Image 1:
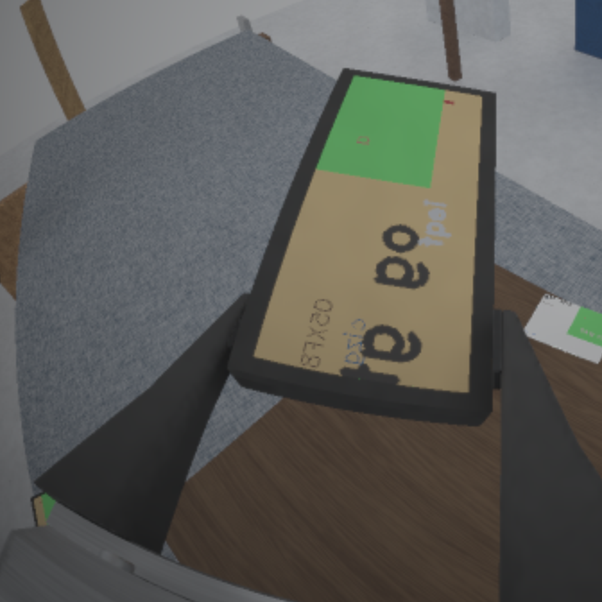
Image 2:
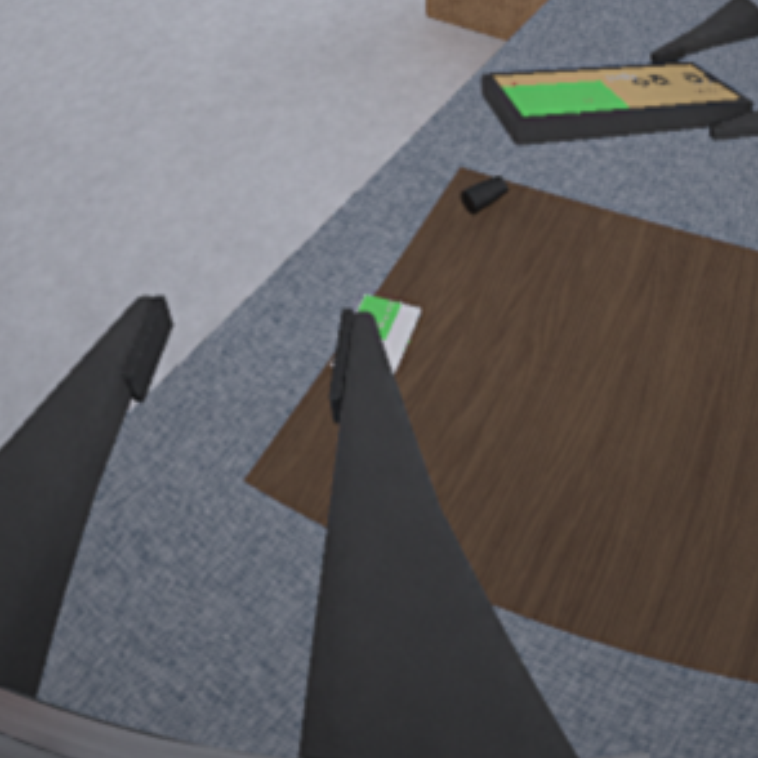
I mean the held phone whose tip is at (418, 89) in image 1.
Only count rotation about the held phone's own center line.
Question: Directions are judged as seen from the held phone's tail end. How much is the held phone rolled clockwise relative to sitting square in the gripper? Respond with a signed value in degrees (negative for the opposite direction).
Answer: 12
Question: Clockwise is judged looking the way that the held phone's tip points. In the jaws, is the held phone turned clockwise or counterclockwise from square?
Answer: Clockwise
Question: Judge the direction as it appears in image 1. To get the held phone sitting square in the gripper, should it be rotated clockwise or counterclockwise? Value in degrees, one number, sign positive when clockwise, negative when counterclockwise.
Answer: -12
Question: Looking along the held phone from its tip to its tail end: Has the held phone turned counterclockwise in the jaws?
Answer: Yes
